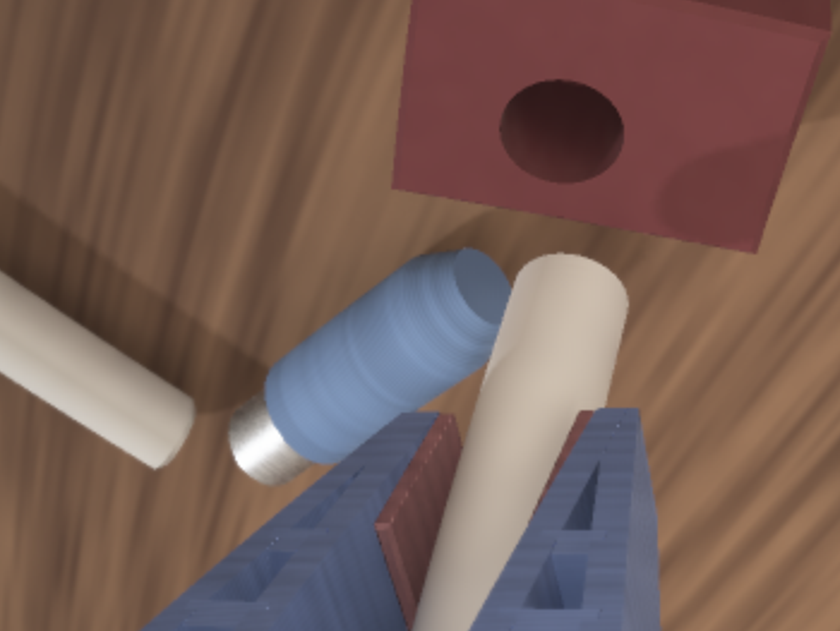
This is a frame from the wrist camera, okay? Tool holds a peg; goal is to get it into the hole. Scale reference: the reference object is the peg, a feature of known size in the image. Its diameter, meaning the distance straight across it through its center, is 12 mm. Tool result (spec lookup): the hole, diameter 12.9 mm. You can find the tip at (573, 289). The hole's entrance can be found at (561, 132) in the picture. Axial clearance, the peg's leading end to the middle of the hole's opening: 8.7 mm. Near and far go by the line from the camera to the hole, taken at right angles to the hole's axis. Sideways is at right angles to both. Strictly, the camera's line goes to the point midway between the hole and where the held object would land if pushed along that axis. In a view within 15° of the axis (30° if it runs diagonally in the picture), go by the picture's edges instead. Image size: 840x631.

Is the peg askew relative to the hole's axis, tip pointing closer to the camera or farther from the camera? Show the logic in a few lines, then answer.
If it were straight, the peg would be seen about 42° from end-on
It's seen about 46° from end-on
Its tail end leans 46 - 42 = 4° farther from the camera, so its tip points closer to the camera
Answer: Closer
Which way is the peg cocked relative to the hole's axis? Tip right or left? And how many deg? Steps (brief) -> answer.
Tip at (573, 289)
30 mm back along its center line: (510, 525)
If it were straight, that would be at (541, 518)
The difference has a component of 30.0 px left
At about 11.21 px/mm, that's 30.0 / 11.21 = 2.7 mm
Its tail end leans asin(2.7 / 30) = 5° that way, so its tip points right
Answer: 5° right
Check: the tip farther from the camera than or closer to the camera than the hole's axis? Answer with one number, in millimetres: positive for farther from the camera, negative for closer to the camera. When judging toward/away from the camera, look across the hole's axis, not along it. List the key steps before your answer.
Tip at (573, 289), hole at (561, 132)
Gap along the axis ≈ 8.7 mm
Pushed straight in, it lands at (582, 235)
Its miss has a component of 97.8 px farther from the camera
Scale that way ≈ 7.6 px/mm
Offset = 97.8 / 7.6 = 12.9 mm
Answer: 12.9
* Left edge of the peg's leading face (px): (527, 279)
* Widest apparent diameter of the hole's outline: 125 px
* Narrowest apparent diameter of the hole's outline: 103 px
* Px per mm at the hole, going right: 9.7
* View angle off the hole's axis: 36°
